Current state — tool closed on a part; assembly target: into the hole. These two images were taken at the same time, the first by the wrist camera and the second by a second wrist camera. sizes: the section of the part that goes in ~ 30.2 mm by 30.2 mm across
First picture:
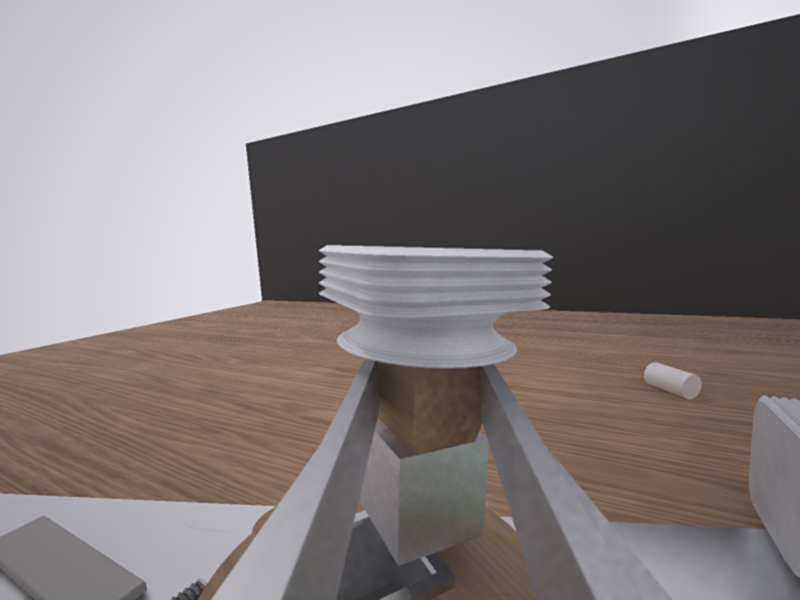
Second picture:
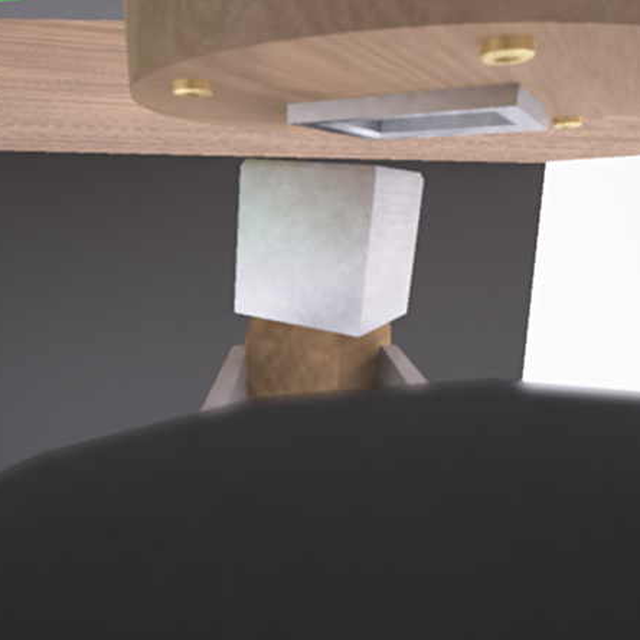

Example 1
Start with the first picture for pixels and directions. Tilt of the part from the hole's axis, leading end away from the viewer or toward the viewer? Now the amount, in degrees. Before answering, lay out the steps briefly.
Leading end at (418, 520)
50 mm back along its center line: (423, 375)
If it were straight, that would be at (411, 376)
The difference has a component of 0.8 px away from the viewer
At about 1.11 px/mm, that's 0.8 / 1.11 = 0.7 mm
Its tail end leans asin(0.7 / 50) = 1° that way, so its leading end points toward the viewer
Answer: 1° toward
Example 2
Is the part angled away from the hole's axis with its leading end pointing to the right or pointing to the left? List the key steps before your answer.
Leading end at (418, 520)
50 mm back along its center line: (423, 375)
If it were straight, that would be at (411, 376)
The difference has a component of 12.4 px to the right
At about 3.15 px/mm, that's 12.4 / 3.15 = 3.9 mm
Its tail end leans asin(3.9 / 50) = 4° that way, so its leading end points to the left
Answer: left
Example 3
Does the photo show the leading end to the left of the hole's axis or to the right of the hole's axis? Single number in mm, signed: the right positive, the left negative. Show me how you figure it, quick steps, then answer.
Leading end at (418, 520), hole at (365, 556)
Gap along the axis ≈ 7.1 mm
Pushed straight in, it lands at (419, 539)
Its miss has a component of 55.4 px to the right
Scale that way ≈ 3.05 px/mm
Offset = 55.4 / 3.05 = 18.2 mm
Answer: 18.2
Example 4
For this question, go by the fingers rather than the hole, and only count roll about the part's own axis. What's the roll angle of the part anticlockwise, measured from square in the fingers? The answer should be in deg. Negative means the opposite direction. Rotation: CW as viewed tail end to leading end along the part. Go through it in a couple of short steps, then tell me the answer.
Across its leading end, its midline runs from (378, 533) to (454, 509)
Square in the fingers, that would run from (375, 517) to (461, 523)
So it's rolled about 29° anticlockwise
Answer: 29
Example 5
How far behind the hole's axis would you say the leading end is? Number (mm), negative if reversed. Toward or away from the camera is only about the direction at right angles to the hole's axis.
4.8
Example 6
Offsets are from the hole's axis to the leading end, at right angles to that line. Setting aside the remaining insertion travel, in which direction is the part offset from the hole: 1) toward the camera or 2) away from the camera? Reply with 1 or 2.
2
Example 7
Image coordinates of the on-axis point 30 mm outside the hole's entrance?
(358, 469)
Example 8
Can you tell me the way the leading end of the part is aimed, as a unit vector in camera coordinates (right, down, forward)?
[-0.02, 0.99, 0.12]
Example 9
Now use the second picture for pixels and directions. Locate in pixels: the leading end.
(337, 166)
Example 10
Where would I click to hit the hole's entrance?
(426, 127)
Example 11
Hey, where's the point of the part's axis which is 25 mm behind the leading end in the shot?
(327, 279)
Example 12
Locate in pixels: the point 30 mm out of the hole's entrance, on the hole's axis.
(418, 274)
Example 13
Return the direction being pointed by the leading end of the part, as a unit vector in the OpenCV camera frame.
[0.07, -0.95, -0.29]
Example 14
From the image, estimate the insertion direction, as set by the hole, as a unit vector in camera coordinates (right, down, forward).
[-0.01, -0.96, -0.27]
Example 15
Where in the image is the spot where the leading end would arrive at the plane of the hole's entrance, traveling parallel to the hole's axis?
(337, 131)
